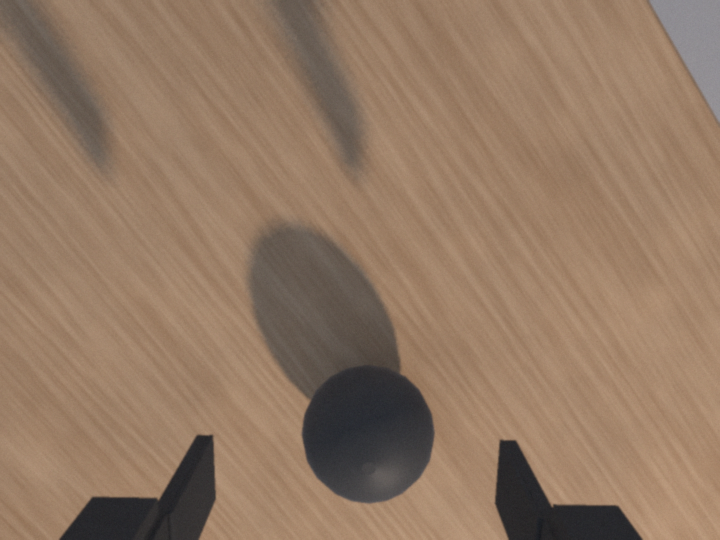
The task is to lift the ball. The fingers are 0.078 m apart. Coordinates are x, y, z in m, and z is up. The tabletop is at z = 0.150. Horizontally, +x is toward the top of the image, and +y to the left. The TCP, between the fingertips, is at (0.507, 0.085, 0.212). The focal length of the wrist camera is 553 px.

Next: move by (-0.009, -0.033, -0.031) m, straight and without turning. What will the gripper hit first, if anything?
The ball

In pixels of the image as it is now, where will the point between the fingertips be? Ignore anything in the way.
(455, 441)
